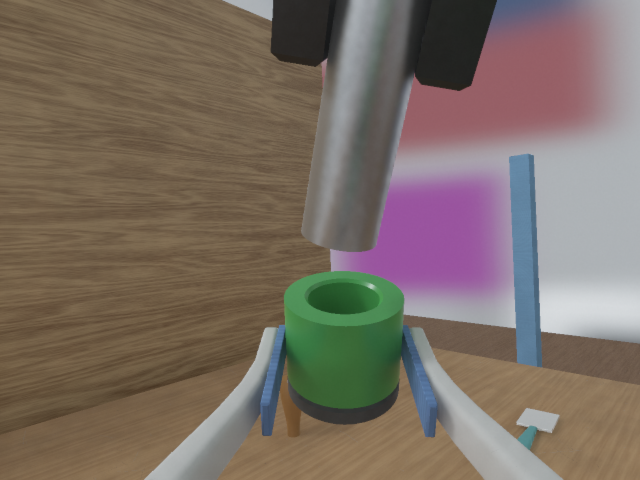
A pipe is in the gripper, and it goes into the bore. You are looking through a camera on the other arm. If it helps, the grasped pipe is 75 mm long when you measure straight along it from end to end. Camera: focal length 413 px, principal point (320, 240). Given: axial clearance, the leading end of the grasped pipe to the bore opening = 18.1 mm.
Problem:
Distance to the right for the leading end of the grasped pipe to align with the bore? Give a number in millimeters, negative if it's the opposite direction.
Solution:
1
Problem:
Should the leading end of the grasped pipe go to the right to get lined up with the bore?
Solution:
Yes
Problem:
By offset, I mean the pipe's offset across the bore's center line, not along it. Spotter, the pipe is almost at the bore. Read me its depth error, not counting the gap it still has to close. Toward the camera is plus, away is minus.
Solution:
+2 mm
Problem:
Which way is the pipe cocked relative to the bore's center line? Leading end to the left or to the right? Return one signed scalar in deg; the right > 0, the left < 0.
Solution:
-10
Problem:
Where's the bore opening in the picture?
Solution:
(343, 294)
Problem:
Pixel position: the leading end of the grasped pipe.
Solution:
(338, 236)
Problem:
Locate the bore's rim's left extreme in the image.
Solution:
(307, 294)
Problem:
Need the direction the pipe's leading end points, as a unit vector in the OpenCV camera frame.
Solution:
[-0.16, 0.92, 0.35]
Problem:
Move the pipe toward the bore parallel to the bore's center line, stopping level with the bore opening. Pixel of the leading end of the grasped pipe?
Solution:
(338, 298)
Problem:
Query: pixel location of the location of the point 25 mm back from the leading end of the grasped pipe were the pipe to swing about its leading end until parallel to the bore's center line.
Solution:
(339, 138)
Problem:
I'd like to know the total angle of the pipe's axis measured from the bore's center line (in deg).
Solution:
10
